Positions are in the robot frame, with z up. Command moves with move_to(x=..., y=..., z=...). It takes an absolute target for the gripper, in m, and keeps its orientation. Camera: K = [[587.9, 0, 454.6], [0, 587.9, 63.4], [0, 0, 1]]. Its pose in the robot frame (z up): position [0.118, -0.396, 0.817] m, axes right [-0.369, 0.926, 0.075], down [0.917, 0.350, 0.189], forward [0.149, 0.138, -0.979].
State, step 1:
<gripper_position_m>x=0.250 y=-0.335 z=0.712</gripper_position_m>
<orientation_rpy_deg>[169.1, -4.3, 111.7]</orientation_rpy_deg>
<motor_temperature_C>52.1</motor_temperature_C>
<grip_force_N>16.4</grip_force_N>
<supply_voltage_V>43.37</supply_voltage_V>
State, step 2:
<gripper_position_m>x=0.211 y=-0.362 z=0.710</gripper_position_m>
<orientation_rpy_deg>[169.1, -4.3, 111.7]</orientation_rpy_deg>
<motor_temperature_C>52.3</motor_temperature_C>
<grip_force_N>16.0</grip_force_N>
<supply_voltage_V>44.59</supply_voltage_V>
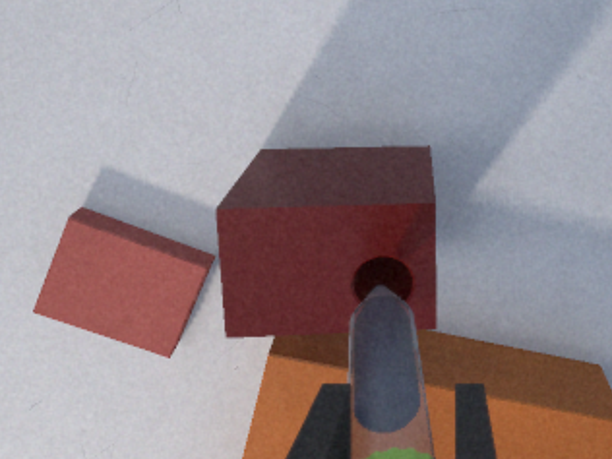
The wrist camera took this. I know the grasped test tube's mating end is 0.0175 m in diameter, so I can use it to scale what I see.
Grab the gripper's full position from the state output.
x=0.211 y=-0.362 z=0.710
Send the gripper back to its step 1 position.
move_to(x=0.250, y=-0.335, z=0.712)
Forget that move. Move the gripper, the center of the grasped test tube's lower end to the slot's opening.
move_to(x=0.212, y=-0.361, z=0.705)
